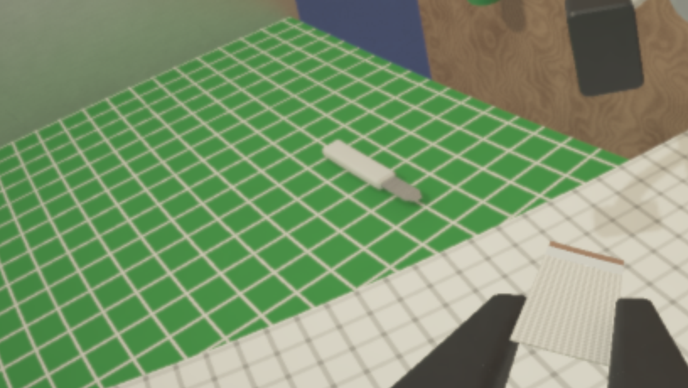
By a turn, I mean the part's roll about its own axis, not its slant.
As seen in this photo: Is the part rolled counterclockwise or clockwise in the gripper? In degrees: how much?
Clockwise, 15°
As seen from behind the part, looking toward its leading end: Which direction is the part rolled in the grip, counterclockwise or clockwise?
Clockwise
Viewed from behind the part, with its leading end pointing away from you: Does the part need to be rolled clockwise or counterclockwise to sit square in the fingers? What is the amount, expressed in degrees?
Counterclockwise, 15°
